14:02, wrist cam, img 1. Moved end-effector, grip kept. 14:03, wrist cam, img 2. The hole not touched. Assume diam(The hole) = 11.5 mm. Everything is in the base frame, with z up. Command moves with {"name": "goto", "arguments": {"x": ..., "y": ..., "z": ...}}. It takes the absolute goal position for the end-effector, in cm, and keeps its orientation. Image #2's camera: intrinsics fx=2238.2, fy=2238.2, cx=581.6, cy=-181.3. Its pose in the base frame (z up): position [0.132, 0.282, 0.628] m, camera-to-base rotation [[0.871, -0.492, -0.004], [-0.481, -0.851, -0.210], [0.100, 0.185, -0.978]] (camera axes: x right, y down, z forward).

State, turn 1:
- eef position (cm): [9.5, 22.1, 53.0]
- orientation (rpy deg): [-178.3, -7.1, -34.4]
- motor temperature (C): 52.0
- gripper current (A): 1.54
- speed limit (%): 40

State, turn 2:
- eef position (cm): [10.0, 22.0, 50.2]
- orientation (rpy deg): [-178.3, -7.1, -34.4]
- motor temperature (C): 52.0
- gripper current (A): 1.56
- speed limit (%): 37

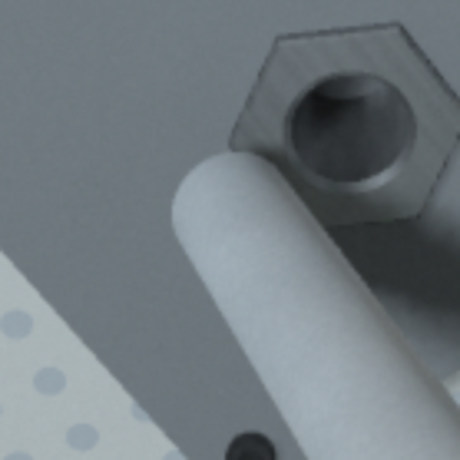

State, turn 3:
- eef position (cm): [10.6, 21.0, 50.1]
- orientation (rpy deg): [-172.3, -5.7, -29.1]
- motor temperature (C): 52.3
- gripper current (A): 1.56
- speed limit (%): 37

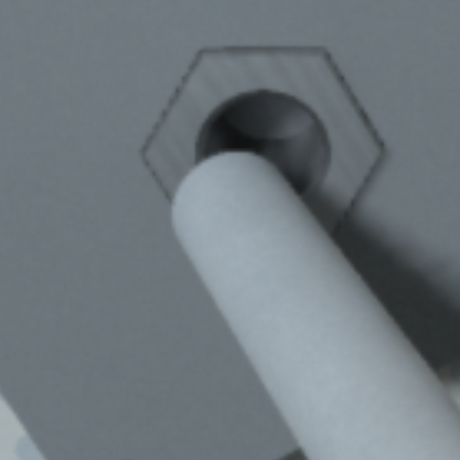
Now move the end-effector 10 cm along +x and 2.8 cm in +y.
{"name": "goto", "arguments": {"x": 20.6, "y": 23.8, "z": 50.1}}
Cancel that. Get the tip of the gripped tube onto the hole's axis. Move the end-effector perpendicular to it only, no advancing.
{"name": "goto", "arguments": {"x": 11.0, "y": 21.1, "z": 50.1}}
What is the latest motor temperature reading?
52.3 C
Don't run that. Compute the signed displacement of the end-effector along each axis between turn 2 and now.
[0.6, -1.0, -0.1]
